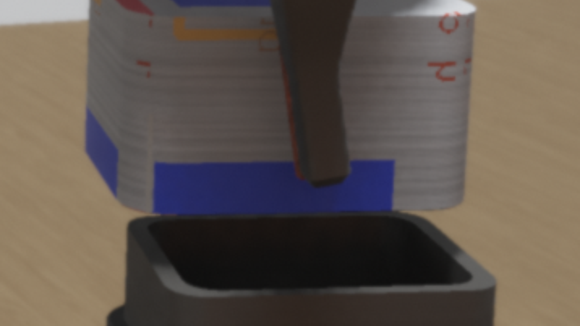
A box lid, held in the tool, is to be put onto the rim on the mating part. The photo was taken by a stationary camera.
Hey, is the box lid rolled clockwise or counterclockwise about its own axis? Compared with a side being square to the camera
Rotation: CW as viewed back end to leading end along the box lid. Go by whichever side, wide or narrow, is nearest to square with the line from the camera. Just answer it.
Counterclockwise
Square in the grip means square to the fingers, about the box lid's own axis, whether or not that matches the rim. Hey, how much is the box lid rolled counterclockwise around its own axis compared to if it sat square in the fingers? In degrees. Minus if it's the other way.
0
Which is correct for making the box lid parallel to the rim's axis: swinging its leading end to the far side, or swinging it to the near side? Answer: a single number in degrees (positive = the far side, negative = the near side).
0
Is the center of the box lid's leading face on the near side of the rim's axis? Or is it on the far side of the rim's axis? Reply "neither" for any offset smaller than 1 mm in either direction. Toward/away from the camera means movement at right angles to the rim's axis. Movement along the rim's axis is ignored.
Far side
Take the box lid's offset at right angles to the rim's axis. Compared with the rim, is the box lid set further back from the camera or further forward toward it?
Further back
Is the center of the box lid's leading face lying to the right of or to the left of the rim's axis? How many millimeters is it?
Left, 7.0 mm
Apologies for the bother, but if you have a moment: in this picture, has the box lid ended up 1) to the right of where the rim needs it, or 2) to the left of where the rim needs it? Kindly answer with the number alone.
2
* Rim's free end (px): [304, 250]
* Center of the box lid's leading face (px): [266, 173]
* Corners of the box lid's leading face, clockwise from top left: [76, 140], [386, 136], [480, 210], [126, 217]
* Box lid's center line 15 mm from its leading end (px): [270, 90]
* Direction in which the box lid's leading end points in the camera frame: [-0.02, 0.99, 0.15]
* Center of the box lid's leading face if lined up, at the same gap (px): [306, 198]
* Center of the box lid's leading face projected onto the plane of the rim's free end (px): [264, 223]
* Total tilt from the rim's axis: 0°
